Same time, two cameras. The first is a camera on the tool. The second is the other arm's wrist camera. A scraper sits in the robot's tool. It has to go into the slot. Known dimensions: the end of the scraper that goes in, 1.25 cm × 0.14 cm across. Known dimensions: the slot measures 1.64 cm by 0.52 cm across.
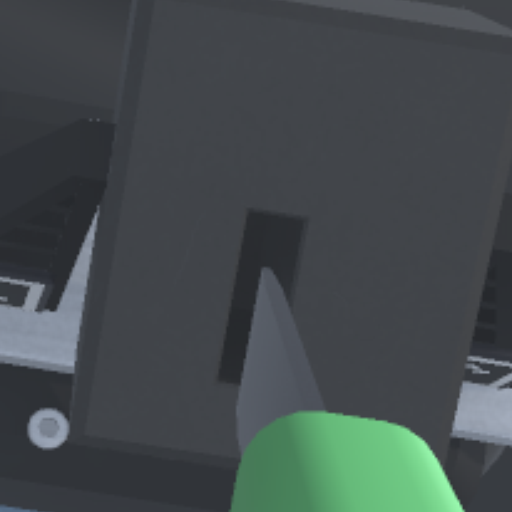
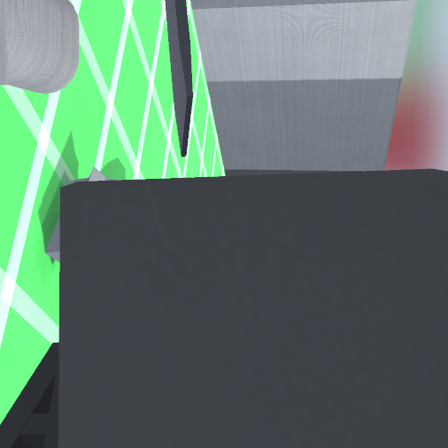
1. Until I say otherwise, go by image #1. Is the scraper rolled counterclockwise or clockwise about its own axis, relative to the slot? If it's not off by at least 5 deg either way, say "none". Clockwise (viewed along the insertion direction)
none
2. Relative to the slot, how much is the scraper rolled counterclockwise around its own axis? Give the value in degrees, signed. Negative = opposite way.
0
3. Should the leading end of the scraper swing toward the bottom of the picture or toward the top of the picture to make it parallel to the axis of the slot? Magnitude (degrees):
0 deg
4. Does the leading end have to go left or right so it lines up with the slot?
Right
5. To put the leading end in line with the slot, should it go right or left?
Right
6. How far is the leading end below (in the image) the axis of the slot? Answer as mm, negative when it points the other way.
-0.8
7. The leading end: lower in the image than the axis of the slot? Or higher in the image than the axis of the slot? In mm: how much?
Higher, 0.8 mm
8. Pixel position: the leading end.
(253, 338)
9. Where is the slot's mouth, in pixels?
(260, 302)
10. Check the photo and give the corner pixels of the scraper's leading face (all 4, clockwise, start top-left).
(262, 266), (270, 268), (244, 408), (236, 407)
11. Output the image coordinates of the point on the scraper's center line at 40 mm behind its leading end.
(292, 489)
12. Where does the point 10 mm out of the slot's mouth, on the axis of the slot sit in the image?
(268, 328)
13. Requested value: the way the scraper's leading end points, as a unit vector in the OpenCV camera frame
[0.01, -0.28, 0.96]
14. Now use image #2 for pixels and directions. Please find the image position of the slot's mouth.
(215, 249)
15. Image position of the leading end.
(186, 128)
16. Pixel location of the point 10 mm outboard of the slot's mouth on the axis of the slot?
(207, 173)
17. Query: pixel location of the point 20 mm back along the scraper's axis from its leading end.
(175, 9)
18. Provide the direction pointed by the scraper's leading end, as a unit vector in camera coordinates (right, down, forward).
[0.06, 0.89, -0.45]
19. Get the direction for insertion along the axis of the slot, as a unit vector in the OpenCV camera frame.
[0.06, 0.89, -0.45]
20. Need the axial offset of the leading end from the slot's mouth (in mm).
17.0 mm
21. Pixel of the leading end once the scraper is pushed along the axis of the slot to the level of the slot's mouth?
(198, 252)
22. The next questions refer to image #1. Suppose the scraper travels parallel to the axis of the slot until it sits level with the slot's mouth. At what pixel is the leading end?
(241, 294)
